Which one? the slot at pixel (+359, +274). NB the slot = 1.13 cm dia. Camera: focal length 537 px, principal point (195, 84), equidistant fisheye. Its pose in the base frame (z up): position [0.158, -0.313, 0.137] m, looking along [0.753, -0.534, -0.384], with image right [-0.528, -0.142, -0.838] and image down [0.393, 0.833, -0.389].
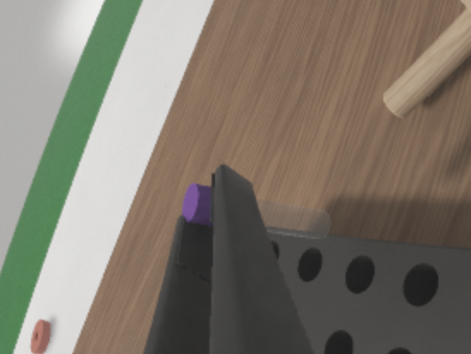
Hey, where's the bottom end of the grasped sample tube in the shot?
(323, 225)

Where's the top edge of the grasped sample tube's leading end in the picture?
(325, 212)

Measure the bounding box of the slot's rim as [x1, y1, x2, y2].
[345, 255, 374, 293]

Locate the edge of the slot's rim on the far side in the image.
(346, 269)

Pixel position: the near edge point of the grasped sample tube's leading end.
(330, 227)

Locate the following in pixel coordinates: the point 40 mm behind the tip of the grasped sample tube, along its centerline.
(197, 203)

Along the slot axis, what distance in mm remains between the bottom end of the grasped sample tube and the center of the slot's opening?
9 mm

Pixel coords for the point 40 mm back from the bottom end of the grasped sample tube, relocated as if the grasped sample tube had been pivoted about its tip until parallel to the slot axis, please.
(209, 184)

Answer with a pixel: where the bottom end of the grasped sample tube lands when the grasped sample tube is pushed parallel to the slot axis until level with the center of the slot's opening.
(344, 232)

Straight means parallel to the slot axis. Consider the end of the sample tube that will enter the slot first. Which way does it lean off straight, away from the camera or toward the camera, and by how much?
Toward the camera, 6°

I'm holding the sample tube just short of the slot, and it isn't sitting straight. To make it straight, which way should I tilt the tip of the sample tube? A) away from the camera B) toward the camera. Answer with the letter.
A

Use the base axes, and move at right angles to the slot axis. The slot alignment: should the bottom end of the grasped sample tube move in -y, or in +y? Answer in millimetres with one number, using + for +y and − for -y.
+14

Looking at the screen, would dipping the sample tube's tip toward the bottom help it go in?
Yes

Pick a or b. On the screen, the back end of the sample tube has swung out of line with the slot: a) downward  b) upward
a

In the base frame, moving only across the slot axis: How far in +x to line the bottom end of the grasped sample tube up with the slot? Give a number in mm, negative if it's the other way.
-7

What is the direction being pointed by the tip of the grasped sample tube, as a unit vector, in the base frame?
[-0.14, -0.09, -0.99]

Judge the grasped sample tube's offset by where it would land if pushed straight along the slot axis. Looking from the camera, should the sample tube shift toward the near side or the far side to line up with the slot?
Near side

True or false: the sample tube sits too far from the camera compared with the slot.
True

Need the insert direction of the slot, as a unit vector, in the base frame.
[0.00, 0.00, -1.00]

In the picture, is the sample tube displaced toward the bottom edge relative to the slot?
No

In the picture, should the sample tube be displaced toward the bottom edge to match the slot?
Yes
